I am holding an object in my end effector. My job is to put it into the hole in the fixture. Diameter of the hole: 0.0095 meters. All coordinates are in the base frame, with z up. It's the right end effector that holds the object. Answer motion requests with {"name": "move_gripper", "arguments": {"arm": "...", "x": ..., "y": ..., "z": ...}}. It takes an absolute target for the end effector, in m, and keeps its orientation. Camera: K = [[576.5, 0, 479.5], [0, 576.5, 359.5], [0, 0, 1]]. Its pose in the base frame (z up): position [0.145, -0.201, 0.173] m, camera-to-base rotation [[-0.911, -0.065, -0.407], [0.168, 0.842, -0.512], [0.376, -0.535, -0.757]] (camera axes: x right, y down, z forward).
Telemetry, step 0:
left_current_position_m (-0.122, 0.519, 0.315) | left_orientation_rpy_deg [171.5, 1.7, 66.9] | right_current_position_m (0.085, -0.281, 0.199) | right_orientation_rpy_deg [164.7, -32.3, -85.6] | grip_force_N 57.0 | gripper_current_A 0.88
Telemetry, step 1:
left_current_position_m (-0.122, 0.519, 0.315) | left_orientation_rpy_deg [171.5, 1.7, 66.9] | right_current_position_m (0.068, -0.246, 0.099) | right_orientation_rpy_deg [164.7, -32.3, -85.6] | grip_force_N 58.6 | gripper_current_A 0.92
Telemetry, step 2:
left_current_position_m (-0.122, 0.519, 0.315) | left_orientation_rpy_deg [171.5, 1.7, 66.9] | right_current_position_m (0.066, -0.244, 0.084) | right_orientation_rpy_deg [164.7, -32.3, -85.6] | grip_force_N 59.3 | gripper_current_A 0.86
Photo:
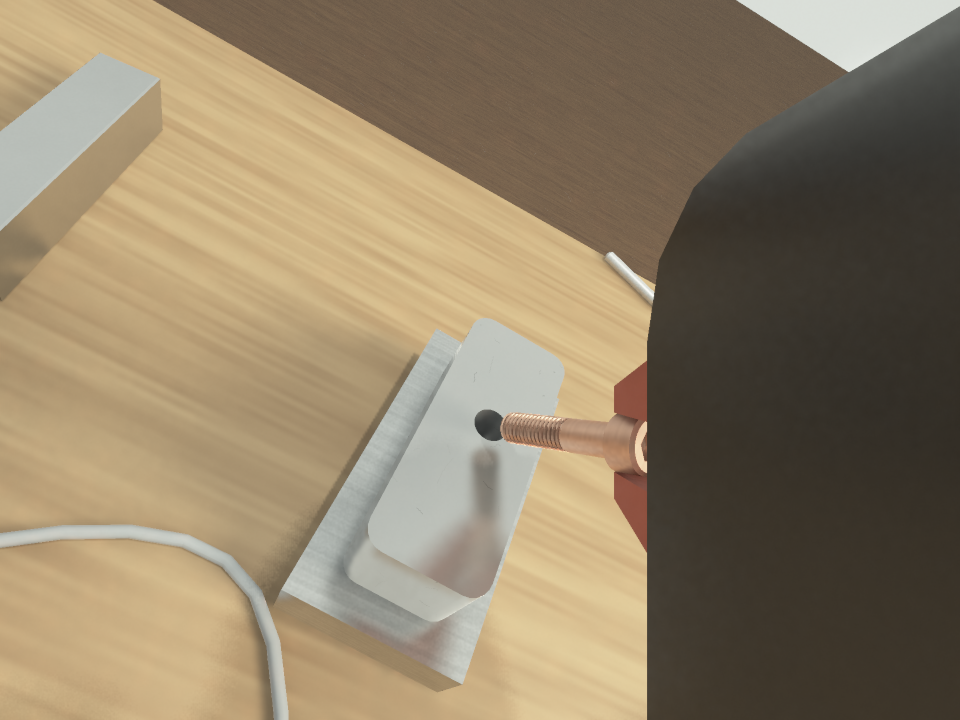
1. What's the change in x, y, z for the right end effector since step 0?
(-0.019, 0.037, -0.115)
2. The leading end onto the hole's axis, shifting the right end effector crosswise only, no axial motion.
{"name": "move_gripper", "arguments": {"arm": "right", "x": 0.067, "y": -0.249, "z": 0.084}}
